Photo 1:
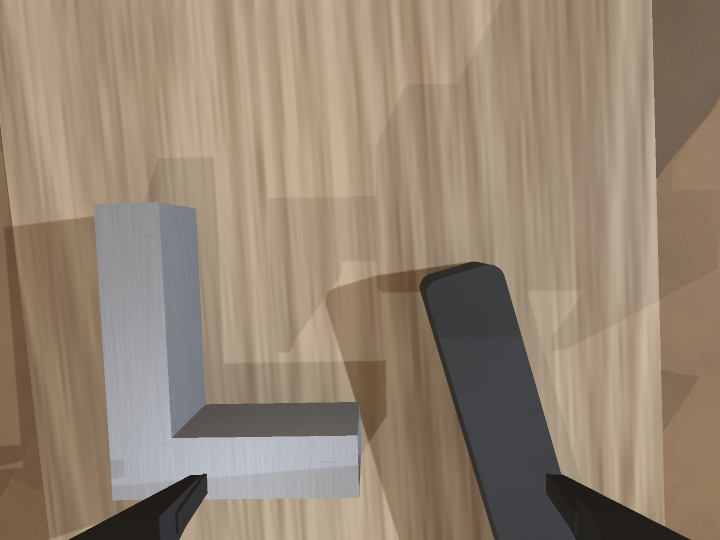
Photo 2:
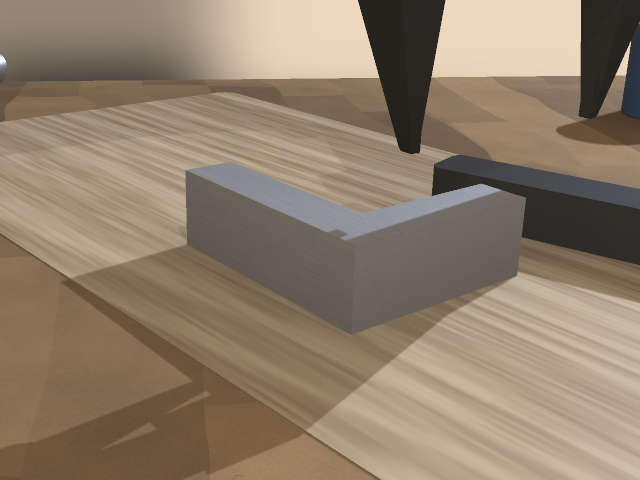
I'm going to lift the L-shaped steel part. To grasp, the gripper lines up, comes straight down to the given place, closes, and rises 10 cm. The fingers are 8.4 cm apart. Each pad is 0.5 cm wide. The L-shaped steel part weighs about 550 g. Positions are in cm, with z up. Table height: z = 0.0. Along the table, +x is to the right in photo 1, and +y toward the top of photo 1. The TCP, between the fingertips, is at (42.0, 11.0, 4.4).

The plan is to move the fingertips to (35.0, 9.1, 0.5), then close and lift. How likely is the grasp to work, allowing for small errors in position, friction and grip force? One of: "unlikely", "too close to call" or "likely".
unlikely

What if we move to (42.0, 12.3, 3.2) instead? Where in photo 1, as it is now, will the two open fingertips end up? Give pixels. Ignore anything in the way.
(222, 414) and (530, 413)

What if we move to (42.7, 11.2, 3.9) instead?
(243, 464) and (567, 464)

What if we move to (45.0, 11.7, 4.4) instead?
(330, 456) and (674, 455)

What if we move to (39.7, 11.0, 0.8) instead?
(179, 423) and (432, 422)
